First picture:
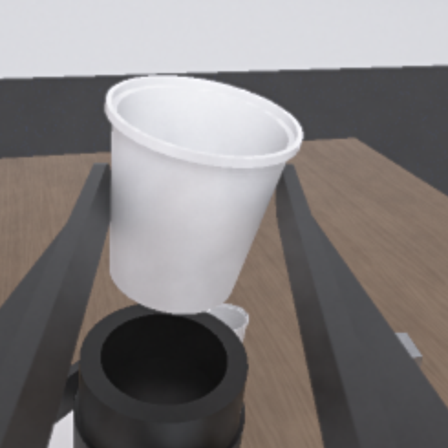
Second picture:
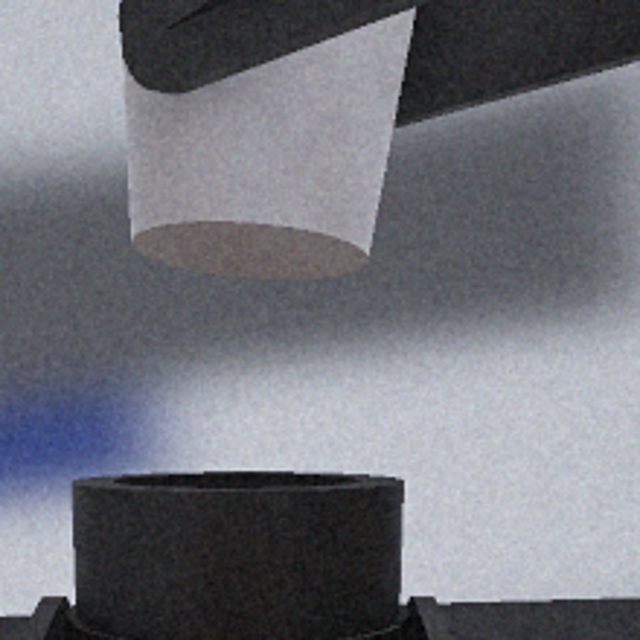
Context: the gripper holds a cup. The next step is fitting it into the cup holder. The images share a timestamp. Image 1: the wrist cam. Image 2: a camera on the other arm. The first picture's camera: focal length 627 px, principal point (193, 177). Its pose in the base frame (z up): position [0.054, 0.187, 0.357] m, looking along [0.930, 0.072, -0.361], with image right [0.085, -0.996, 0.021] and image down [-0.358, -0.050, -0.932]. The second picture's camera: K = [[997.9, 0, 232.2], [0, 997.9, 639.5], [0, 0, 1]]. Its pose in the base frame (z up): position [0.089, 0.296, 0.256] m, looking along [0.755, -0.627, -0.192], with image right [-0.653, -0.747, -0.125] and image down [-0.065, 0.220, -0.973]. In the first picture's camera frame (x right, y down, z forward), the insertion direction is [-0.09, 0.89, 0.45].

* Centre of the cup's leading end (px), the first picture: (171, 271)
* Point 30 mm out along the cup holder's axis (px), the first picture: (172, 263)
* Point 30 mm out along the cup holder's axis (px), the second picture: (236, 249)
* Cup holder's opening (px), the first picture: (164, 355)
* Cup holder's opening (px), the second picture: (237, 479)
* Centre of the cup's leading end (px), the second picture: (249, 253)
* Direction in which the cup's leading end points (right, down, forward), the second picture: [-0.07, 0.99, 0.15]

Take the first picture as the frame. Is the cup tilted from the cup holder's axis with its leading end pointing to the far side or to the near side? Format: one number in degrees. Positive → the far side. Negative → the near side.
1

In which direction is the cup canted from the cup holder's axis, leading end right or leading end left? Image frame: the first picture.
Left

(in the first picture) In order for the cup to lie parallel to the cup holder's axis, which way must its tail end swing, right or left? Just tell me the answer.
Left
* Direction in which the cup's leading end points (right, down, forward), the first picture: [-0.19, 0.87, 0.46]

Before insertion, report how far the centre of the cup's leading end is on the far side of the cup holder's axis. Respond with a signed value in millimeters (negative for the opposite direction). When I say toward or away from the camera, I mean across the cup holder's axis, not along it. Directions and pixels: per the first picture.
-2.4

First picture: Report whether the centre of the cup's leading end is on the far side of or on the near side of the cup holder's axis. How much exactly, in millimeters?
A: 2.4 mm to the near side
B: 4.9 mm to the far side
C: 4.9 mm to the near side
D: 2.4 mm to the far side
A
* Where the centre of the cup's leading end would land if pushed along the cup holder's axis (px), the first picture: (163, 361)
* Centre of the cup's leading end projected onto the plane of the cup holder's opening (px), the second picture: (249, 480)

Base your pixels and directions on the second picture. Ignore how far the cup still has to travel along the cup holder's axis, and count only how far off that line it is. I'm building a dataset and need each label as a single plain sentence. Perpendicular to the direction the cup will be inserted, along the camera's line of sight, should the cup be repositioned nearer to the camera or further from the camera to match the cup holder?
It should be repositioned further from the camera.

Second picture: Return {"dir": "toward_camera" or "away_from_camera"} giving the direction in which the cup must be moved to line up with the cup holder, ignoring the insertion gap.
{"dir": "away_from_camera"}

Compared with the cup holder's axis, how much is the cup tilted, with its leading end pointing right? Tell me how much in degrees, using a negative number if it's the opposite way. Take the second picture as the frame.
-4

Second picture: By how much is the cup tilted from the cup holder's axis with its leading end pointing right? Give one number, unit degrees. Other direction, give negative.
-4
